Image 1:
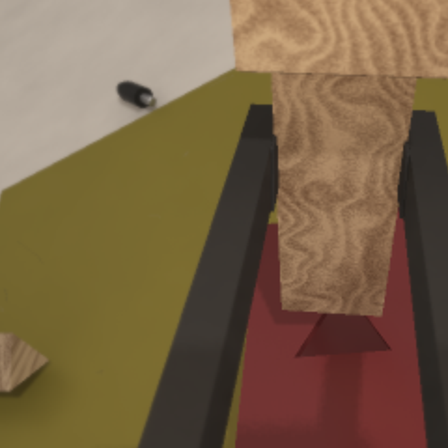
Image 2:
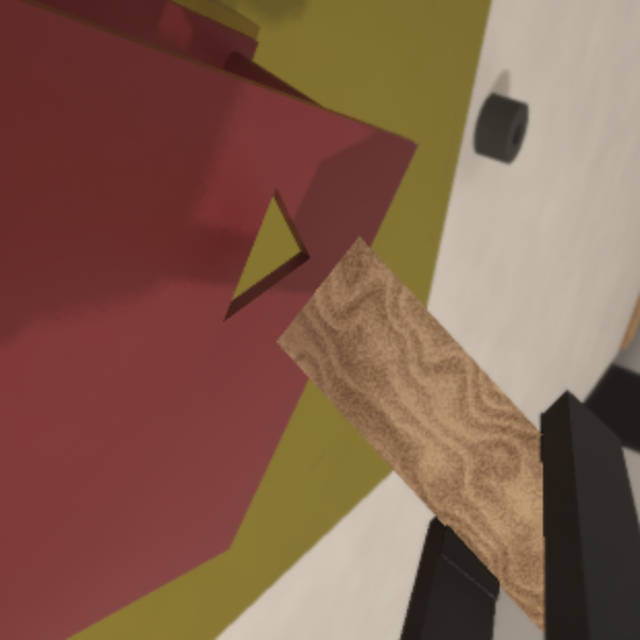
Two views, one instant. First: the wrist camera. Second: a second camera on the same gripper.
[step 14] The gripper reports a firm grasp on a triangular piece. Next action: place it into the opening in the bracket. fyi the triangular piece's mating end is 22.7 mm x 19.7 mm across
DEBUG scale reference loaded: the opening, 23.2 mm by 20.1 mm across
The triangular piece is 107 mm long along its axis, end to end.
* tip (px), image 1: (332, 289)
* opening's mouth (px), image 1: (342, 329)
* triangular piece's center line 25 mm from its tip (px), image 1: (336, 220)
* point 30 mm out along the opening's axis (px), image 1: (314, 252)
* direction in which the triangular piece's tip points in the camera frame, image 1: [0.04, 0.67, 0.74]
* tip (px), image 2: (334, 291)
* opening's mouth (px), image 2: (271, 257)
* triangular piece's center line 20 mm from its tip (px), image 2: (414, 378)
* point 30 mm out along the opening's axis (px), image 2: (417, 356)
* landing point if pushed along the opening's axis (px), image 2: (284, 257)
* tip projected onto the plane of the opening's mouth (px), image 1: (341, 314)
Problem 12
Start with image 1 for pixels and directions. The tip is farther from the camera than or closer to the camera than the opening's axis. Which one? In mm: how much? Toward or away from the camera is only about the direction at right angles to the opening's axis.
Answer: 4.0 mm farther
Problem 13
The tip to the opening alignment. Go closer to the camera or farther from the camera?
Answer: closer
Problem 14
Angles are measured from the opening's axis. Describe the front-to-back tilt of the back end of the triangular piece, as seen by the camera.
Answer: Leaning toward the camera
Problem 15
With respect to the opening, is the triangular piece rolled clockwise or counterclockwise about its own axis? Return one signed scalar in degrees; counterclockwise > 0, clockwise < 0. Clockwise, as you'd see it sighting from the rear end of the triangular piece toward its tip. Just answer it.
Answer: -2
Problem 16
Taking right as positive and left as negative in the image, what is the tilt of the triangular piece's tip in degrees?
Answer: -12°
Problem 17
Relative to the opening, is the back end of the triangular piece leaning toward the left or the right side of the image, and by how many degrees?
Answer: Toward the right side, 12 degrees
